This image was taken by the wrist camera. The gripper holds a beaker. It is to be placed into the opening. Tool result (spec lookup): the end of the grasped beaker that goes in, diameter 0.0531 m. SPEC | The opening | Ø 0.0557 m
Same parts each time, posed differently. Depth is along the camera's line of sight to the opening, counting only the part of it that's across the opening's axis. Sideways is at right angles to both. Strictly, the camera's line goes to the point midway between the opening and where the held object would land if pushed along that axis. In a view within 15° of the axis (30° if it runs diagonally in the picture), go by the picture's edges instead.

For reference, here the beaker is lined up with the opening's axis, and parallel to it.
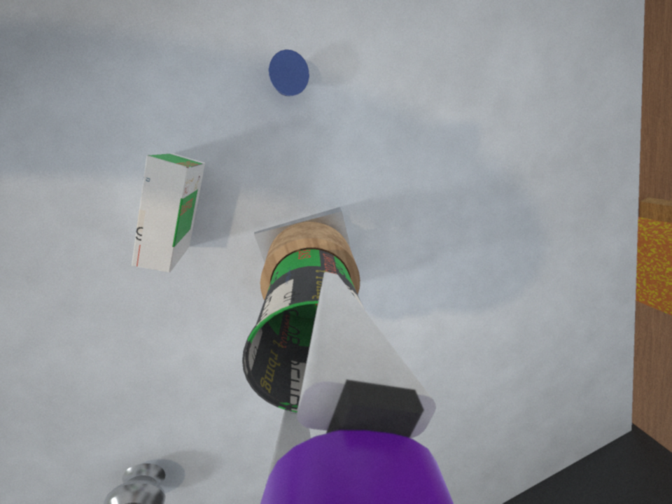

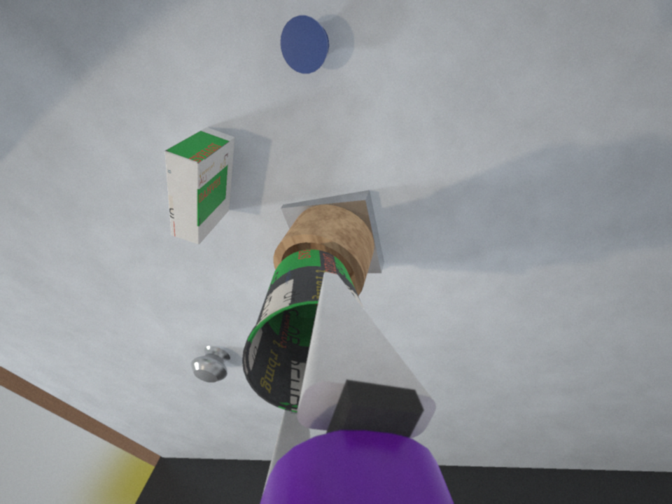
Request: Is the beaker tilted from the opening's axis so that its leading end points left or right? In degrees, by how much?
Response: Left, 13 degrees
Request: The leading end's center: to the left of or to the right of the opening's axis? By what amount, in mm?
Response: Left, 0.3 mm
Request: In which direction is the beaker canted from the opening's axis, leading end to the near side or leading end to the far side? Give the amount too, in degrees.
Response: Far side, 25 degrees
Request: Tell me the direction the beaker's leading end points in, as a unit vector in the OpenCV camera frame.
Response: [-0.10, -0.37, 0.93]

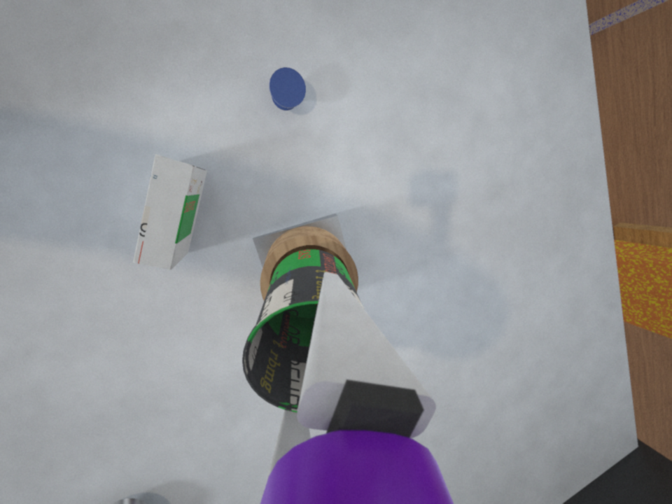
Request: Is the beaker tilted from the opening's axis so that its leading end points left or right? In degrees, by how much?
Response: Right, 3 degrees
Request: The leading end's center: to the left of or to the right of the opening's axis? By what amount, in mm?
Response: Right, 0.3 mm
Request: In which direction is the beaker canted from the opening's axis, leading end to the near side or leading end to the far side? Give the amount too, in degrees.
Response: Near side, 7 degrees
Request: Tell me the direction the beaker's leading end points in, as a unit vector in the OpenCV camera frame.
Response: [-0.10, -0.37, 0.93]

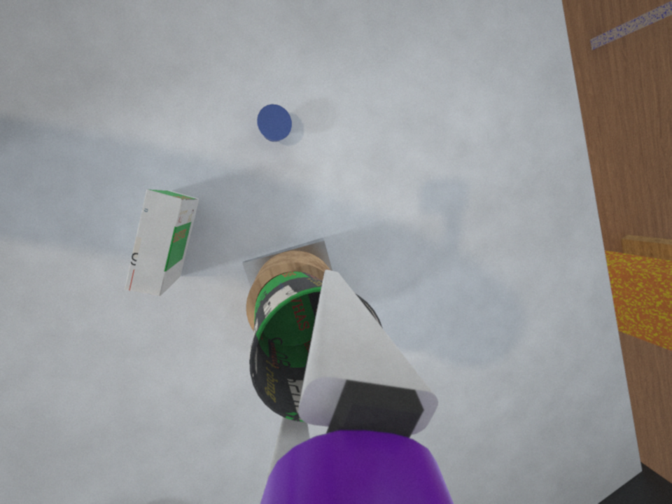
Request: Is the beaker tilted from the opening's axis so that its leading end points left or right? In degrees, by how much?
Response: Left, 11 degrees
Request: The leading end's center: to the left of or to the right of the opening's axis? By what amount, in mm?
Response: Left, 0.1 mm
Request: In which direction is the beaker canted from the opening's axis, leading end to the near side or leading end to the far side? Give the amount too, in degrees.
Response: Far side, 7 degrees
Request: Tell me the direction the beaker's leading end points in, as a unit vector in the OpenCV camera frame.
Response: [-0.31, -0.10, 0.95]

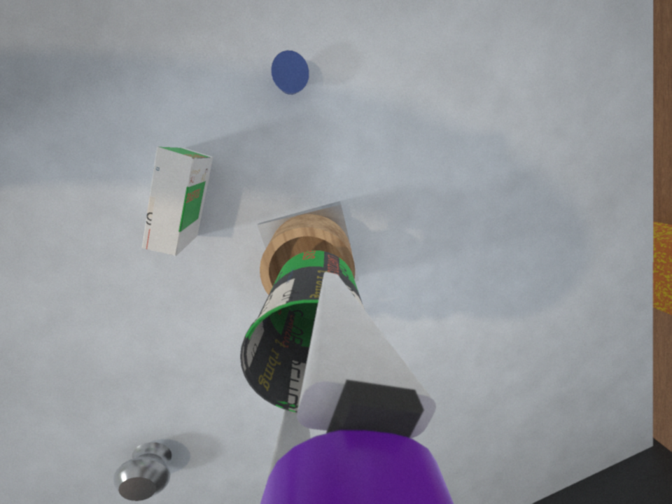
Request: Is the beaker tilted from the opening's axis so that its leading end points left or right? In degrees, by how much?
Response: 0 degrees
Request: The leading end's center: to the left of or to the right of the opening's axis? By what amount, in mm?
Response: Right, 6.7 mm
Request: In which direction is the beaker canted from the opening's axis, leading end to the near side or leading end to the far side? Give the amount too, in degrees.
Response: 0 degrees
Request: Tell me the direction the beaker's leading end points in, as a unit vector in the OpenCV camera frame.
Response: [-0.04, -0.35, 0.94]
